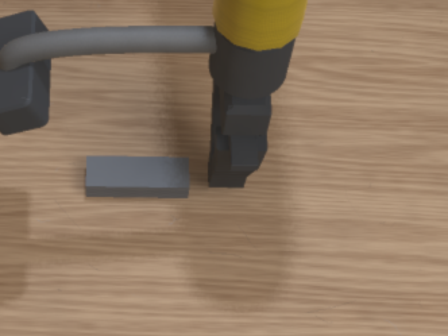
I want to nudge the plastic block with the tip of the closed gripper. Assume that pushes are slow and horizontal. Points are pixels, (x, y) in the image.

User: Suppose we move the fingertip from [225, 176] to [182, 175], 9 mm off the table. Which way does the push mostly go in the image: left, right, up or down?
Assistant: left

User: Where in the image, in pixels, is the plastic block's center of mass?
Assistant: [137, 177]

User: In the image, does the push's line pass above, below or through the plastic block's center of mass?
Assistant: Through it

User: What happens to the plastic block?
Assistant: It slides along with almost no turn.
